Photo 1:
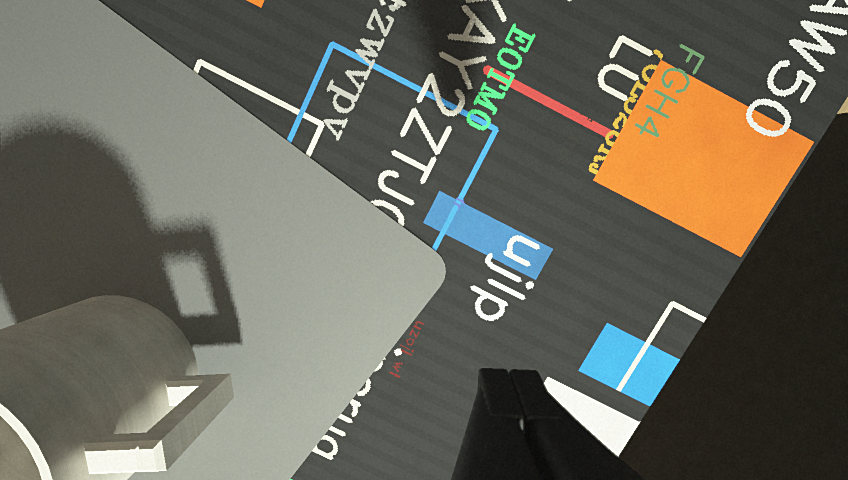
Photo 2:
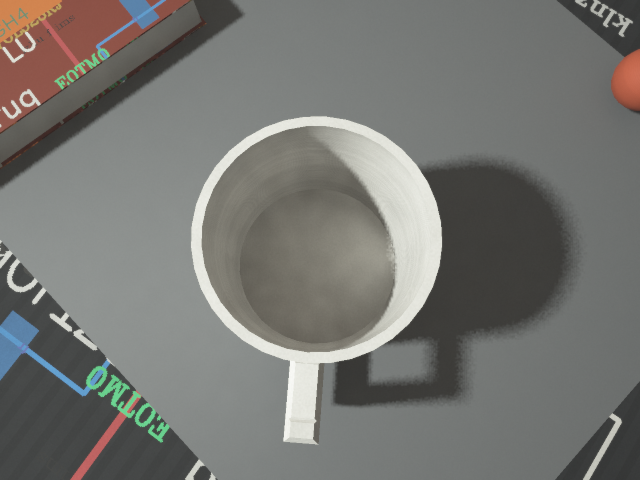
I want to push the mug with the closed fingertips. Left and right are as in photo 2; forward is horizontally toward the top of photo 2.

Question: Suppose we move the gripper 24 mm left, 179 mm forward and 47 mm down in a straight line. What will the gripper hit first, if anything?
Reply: The mug
